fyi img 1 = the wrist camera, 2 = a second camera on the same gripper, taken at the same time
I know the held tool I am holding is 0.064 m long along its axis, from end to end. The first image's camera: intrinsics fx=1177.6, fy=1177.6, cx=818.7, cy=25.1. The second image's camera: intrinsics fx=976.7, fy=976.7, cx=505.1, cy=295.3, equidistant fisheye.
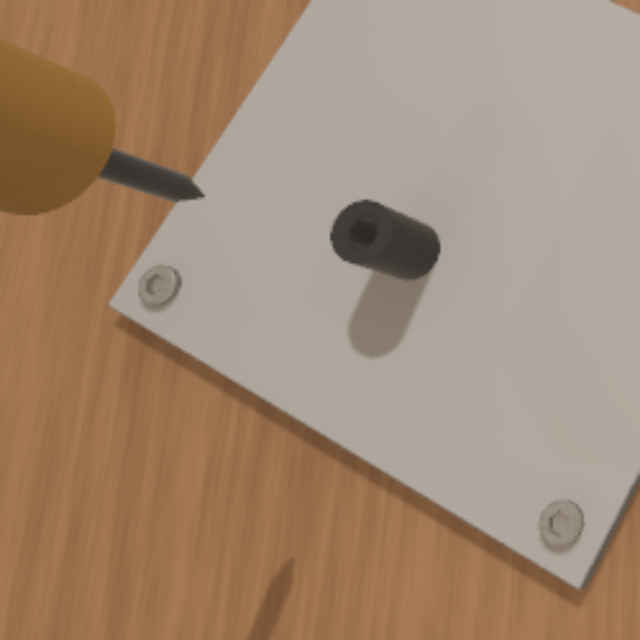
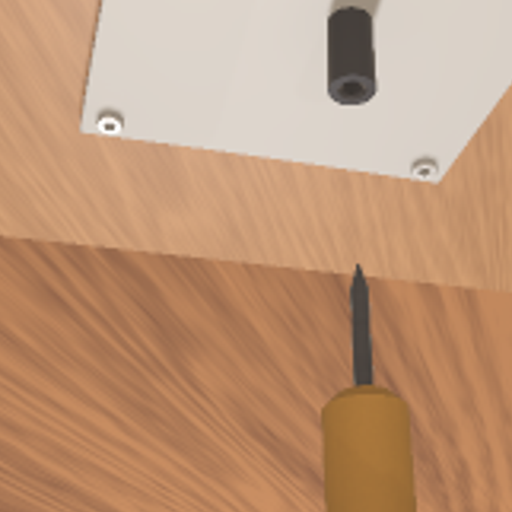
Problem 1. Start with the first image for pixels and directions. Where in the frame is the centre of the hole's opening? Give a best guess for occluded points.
[361, 231]
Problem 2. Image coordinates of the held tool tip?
[202, 196]
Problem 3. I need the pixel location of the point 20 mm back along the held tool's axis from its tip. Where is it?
[57, 146]
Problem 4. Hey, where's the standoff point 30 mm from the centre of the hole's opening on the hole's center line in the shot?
[221, 177]
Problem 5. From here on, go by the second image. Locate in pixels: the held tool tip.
[358, 264]
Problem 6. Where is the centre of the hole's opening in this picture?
[352, 90]
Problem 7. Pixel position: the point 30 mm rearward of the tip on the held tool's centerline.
[368, 473]
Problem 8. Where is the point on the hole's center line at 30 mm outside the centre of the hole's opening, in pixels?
[360, 256]
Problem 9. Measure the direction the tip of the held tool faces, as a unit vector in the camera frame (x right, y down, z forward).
[-0.11, -0.89, 0.44]
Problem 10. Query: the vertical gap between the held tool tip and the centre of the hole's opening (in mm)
32.4 mm
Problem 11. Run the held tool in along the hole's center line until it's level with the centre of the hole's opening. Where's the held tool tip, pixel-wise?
[349, 81]
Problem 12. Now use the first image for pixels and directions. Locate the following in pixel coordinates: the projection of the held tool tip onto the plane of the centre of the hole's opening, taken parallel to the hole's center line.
[359, 251]
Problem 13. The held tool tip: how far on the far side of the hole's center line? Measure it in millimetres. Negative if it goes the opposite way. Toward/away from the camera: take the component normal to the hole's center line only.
-0.8
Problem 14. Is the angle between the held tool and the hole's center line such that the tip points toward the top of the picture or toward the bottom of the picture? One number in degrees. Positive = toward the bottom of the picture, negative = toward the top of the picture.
0
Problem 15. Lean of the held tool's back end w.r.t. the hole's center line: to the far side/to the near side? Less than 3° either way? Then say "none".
none
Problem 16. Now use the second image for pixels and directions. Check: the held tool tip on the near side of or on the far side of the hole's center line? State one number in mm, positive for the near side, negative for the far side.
2.3
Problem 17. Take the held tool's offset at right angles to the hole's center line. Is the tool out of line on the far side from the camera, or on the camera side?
On the camera side, 2.3 mm.
